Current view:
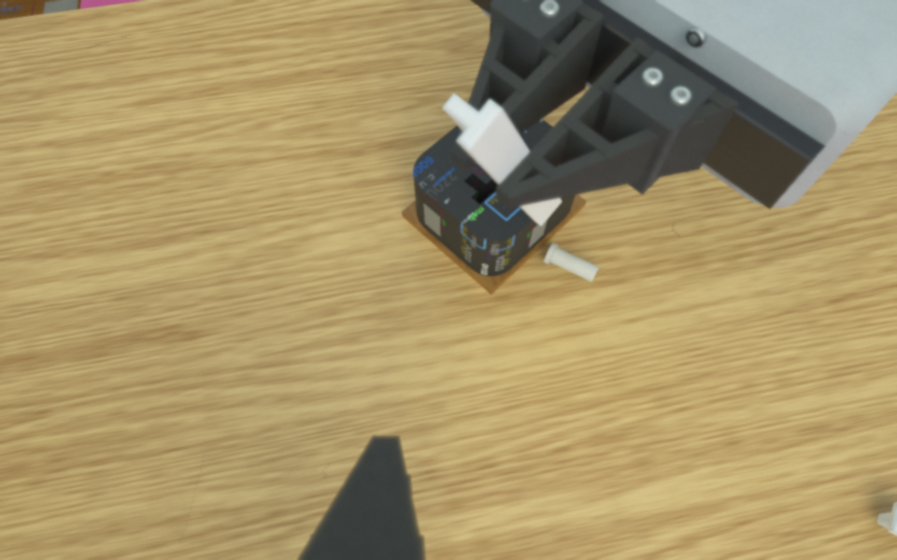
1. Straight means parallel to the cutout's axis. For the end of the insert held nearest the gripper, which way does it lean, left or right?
left
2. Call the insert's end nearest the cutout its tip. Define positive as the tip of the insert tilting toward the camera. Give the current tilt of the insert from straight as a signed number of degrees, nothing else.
-22
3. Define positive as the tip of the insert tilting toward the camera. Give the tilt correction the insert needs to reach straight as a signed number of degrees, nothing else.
22
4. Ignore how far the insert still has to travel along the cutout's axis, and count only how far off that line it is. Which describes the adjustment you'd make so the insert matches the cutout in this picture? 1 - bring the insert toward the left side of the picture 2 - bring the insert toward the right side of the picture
1
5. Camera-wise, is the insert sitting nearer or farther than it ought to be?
nearer
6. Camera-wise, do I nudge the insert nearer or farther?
farther
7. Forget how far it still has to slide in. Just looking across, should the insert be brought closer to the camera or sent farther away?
farther away
